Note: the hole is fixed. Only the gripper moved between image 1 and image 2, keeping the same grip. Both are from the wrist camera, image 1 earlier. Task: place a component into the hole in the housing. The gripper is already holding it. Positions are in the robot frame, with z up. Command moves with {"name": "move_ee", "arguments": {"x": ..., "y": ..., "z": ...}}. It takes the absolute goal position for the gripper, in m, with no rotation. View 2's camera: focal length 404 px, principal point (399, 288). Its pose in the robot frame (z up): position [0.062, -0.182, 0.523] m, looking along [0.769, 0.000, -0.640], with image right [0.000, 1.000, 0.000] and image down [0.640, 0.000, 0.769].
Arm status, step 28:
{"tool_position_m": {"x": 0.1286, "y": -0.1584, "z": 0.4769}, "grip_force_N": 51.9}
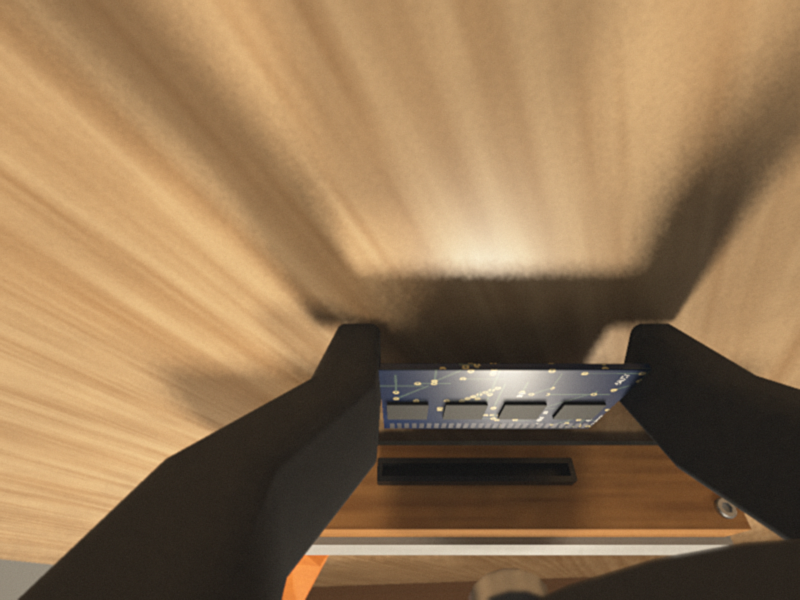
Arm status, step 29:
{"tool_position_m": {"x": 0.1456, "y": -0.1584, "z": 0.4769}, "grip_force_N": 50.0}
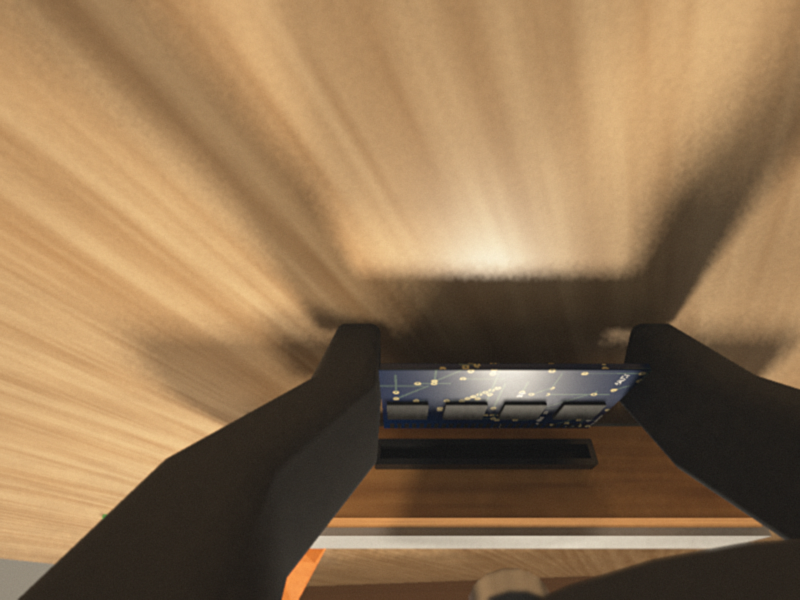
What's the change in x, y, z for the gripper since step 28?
{"x": 0.0170, "y": 0.0000, "z": 0.0000}
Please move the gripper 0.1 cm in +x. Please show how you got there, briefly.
Now at {"x": 0.1456, "y": -0.1584, "z": 0.4769}
Move by {"x": 0.0010, "y": 0.0000, "z": 0.0000}
x: 0.1456 + 0.0010 = 0.1466
y: -0.1584 + 0.0000 = -0.1584
z: 0.4769 + 0.0000 = 0.4769
Answer: {"name": "move_ee", "arguments": {"x": 0.1466, "y": -0.1584, "z": 0.4769}}
